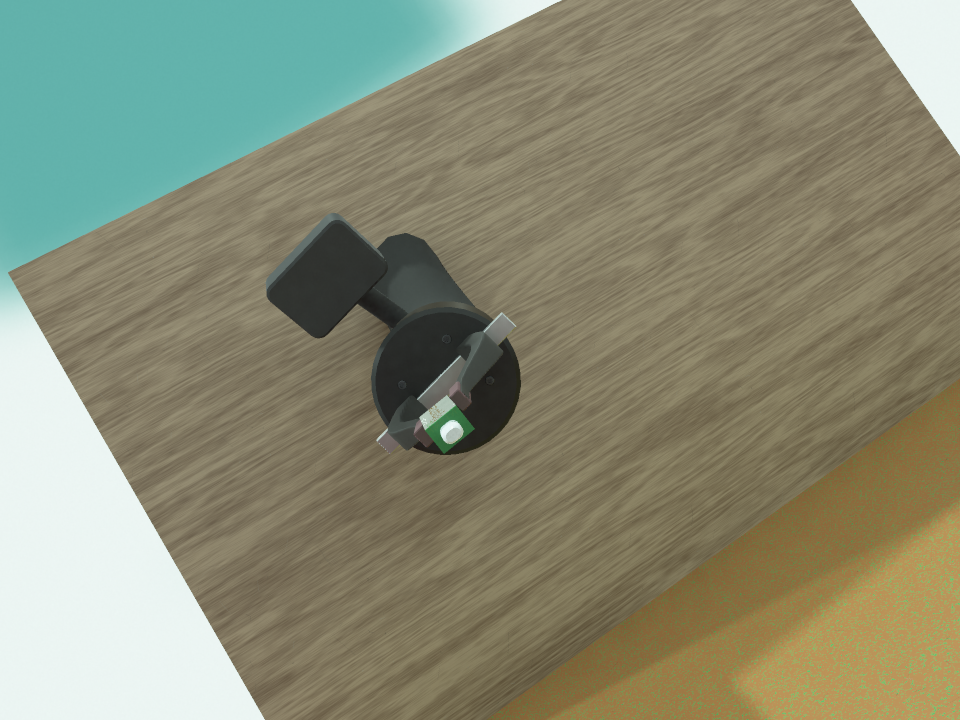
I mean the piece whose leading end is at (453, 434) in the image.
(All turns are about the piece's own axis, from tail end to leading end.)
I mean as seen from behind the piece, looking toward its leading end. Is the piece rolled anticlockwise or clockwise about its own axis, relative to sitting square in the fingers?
Anticlockwise
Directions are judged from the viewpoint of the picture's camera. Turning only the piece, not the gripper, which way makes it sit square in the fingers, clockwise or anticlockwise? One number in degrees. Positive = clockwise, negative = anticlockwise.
-8
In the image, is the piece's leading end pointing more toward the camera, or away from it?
Toward
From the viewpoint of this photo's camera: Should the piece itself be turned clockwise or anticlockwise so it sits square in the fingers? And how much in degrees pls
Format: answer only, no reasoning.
Anticlockwise, 8 degrees
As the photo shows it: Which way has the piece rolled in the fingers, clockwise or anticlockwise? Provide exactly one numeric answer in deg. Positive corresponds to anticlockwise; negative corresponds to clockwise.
-8
